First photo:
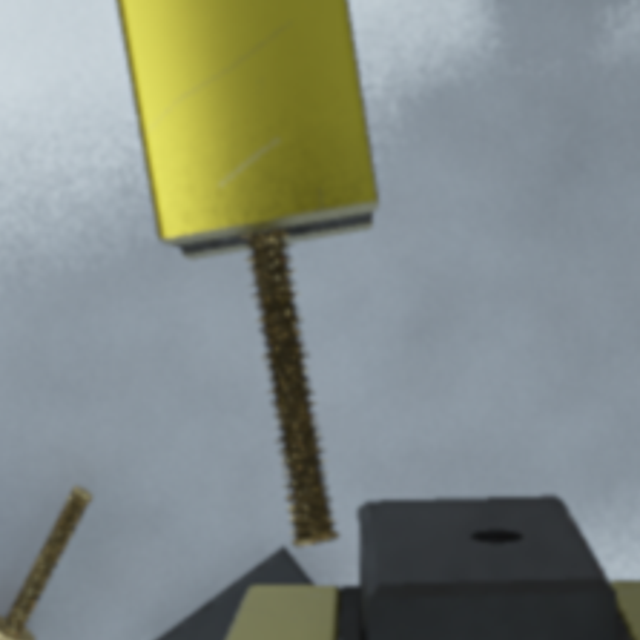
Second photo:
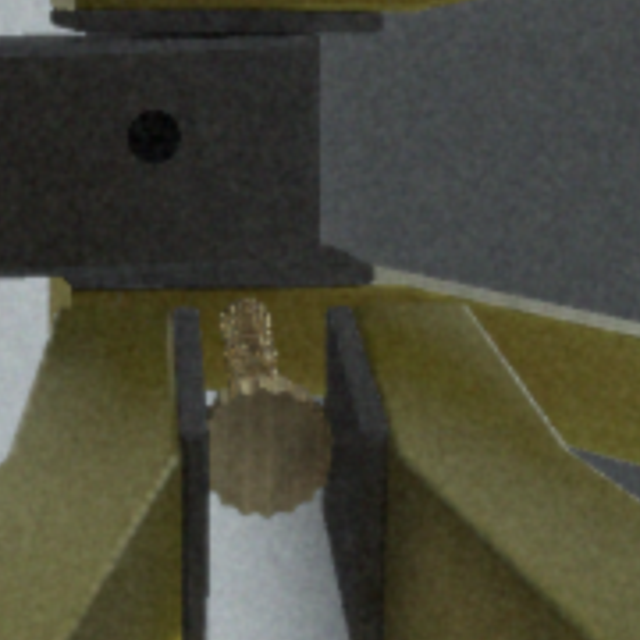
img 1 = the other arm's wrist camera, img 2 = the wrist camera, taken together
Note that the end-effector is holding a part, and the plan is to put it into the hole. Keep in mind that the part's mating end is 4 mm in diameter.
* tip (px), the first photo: [316, 542]
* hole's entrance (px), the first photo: [496, 536]
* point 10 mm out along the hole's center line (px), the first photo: [497, 417]
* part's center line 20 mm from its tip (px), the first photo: [274, 288]
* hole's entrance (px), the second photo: [154, 137]
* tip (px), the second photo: [244, 320]
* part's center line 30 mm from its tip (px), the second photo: [264, 448]
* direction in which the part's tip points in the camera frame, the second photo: [0.02, -0.34, 0.94]
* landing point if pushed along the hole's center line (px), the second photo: [240, 317]
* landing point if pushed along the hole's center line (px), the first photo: [316, 563]
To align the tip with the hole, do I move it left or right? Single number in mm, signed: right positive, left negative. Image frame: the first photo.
15
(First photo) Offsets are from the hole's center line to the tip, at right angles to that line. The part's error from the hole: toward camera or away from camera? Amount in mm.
Toward camera, 8 mm.
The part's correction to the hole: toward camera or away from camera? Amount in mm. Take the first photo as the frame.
Away from camera, 8 mm.
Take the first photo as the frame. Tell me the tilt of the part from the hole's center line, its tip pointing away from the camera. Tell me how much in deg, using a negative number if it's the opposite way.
-9
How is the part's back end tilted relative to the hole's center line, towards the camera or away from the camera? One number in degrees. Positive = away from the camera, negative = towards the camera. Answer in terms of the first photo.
9
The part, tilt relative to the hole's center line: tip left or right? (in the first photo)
right
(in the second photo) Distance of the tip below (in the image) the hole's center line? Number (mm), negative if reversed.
15
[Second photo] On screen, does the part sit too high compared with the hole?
No
